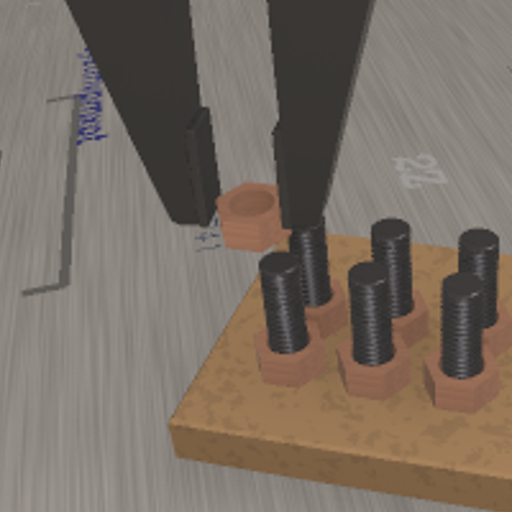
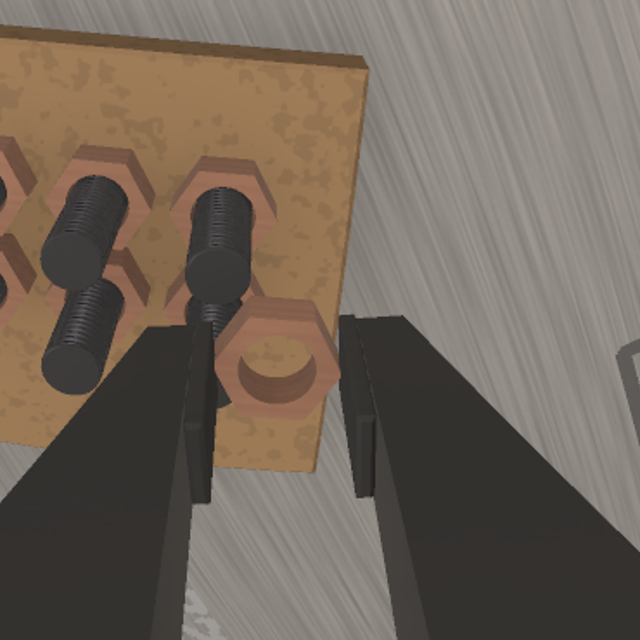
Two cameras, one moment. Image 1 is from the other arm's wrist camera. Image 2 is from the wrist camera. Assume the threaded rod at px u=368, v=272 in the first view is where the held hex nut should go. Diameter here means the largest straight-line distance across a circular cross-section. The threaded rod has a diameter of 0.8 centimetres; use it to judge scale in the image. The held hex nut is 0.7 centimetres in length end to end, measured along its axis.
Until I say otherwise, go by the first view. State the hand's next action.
Swing the held hex nut's rear end 5 deg away from the camera, pivoting on its leading end. Shift the held hex nut 20 mm right and 17 mm toward the camera. Then slide it straight on.
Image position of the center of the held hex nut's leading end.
(255, 231)
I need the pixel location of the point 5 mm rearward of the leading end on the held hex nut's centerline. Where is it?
(252, 210)
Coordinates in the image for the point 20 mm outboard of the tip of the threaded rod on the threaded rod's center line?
(363, 176)
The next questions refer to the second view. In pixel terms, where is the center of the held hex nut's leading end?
(276, 345)
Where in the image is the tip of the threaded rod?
(71, 263)
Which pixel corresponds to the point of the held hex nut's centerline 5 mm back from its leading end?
(276, 363)
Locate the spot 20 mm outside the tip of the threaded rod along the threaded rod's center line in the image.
(33, 349)
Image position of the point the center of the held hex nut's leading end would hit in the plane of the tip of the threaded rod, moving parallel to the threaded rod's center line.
(276, 342)
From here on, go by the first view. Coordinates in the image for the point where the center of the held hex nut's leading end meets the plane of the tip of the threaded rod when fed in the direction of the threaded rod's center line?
(256, 234)
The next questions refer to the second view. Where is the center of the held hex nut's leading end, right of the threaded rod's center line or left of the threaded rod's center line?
Right
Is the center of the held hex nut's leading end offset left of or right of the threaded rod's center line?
Right
